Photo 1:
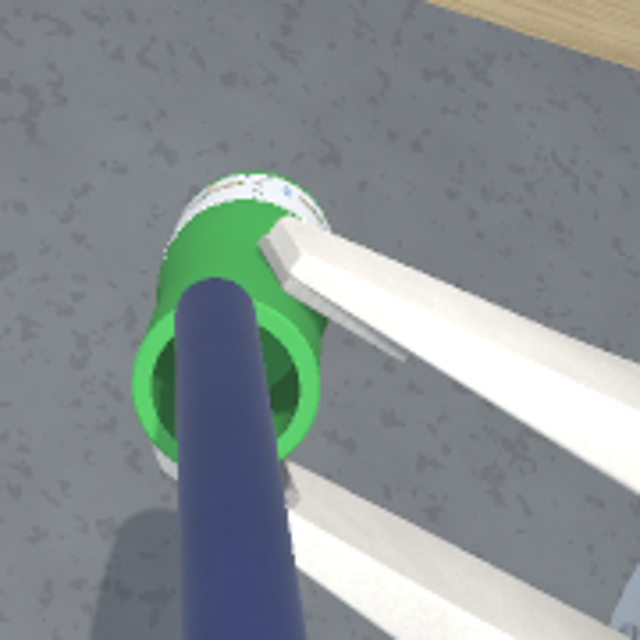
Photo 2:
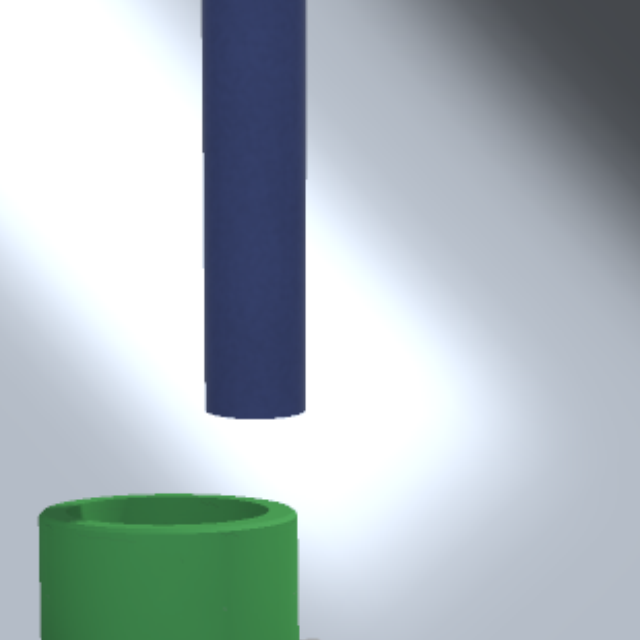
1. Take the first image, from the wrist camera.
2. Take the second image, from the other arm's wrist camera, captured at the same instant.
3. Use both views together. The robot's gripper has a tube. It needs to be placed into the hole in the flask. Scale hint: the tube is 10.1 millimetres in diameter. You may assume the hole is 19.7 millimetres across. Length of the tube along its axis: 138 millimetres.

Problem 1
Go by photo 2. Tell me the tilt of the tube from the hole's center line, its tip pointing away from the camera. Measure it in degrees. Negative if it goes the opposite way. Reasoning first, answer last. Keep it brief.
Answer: If it were straight, the tube would be seen about 86° from end-on
It's seen about 79° from end-on
Its back end leans 86 - 79 = 7° toward the camera, so its tip points away from the camera
Answer: 7
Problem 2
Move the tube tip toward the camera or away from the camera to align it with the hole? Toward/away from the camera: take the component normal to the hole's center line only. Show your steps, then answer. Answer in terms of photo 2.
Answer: Photo 2: tip at x=255, y=409, hole at x=167, y=509
Photo 1: tip at x=215, y=316, hole at x=225, y=389
Let g be the gap along the axis, d the offset away from photo 2's camera, and s the offset to the right in photo 2
s ≈ 8.8 mm
In photo 2 it looks 10.1 mm out along the axis: 0.99 g + 0.14 d = 10.1
In photo 1 it looks -3.0 mm across the axis (right is positive): -0.88 d + 0.48 s = -3.0
Solving: g = 9.0 mm, d = 8.2 mm
Answer: Toward
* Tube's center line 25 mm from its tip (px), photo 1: x=221, y=387
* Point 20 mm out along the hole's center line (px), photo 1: x=215, y=436
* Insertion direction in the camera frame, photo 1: [0.03, -0.31, 0.95]
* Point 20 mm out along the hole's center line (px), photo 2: x=164, y=303
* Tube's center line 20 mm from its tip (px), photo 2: x=254, y=212
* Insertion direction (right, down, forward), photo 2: [0.02, 1.00, 0.04]
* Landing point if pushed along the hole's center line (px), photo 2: x=256, y=498
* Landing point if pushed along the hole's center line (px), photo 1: x=219, y=299
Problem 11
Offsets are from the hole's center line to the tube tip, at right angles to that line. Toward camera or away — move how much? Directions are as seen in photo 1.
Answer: 11.7 mm away from the camera.
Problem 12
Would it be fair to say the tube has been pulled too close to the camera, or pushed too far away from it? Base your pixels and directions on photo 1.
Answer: pulled
